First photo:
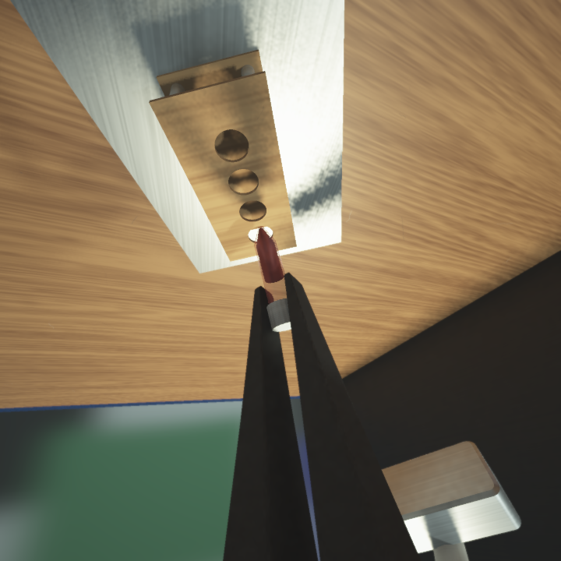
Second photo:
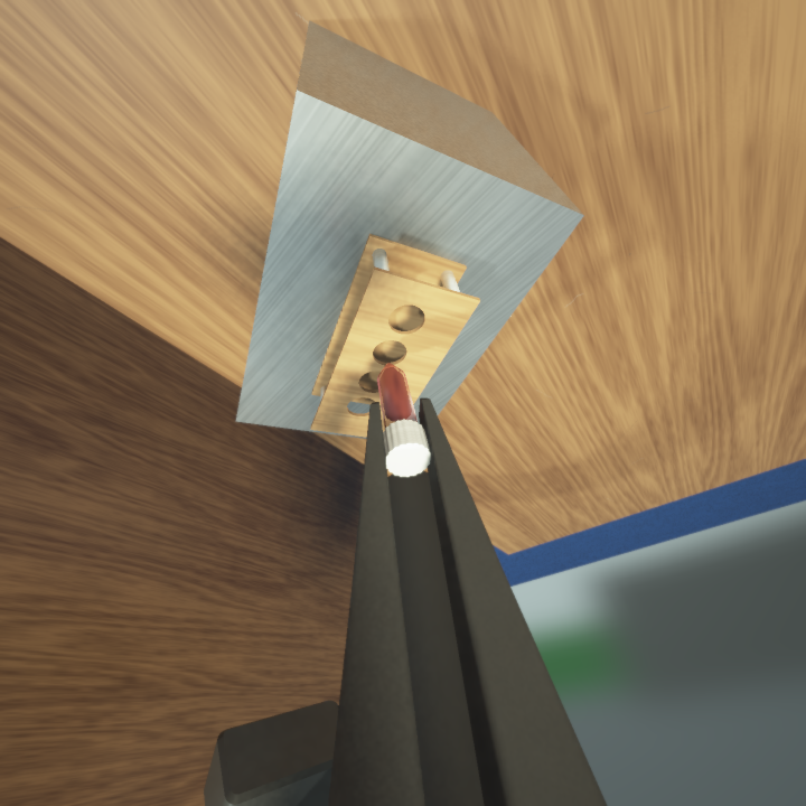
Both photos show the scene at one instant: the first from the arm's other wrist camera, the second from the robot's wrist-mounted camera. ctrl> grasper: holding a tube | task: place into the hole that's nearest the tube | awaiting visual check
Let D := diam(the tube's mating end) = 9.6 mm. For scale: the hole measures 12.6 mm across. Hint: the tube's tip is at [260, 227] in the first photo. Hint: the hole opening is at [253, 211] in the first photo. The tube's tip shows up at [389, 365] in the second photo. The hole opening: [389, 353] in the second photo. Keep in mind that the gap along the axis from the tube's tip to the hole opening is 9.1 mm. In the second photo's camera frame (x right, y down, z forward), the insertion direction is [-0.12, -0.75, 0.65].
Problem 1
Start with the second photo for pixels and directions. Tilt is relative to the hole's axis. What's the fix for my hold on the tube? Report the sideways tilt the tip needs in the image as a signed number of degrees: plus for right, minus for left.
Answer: 1.9°
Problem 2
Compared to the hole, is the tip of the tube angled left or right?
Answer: Left.
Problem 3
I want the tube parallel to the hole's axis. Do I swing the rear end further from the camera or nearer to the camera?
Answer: Further
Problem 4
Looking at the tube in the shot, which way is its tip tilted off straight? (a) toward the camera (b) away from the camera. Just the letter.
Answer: b
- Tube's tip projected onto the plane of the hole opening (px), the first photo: [258, 213]
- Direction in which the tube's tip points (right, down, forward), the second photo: [-0.13, -0.58, 0.81]
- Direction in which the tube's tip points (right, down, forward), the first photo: [-0.25, -0.88, 0.40]
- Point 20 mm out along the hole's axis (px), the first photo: [257, 243]
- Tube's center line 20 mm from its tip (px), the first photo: [271, 266]
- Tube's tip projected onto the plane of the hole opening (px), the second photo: [386, 348]
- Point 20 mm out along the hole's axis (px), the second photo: [395, 394]
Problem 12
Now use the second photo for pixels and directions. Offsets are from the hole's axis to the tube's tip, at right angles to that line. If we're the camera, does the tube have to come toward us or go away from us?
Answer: away from us
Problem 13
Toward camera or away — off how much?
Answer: 2.8 mm toward the camera.
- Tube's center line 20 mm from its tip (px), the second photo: [396, 399]
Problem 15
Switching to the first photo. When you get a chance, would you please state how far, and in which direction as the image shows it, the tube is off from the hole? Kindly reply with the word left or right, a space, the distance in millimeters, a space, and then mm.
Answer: right 2.4 mm
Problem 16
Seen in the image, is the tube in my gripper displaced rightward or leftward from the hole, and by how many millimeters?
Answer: Rightward, 2.4 mm
